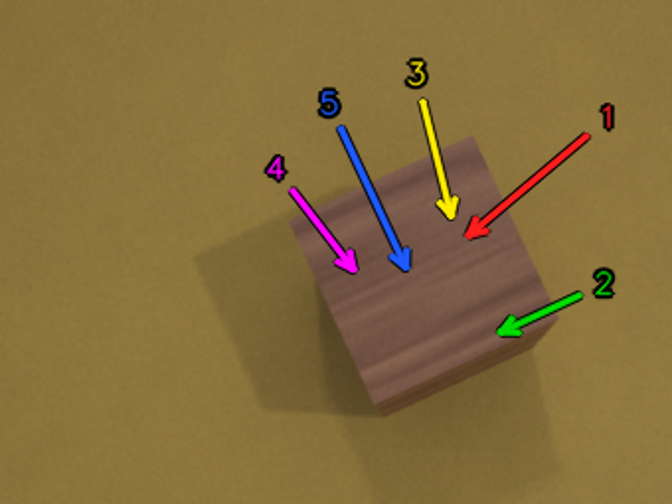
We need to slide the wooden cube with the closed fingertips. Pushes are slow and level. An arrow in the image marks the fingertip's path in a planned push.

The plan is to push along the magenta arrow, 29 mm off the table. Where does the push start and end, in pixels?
From (292, 190) to (353, 269)

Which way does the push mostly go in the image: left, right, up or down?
down

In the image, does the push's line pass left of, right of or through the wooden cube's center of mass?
Left of it

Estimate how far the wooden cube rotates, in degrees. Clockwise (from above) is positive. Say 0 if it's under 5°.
-24
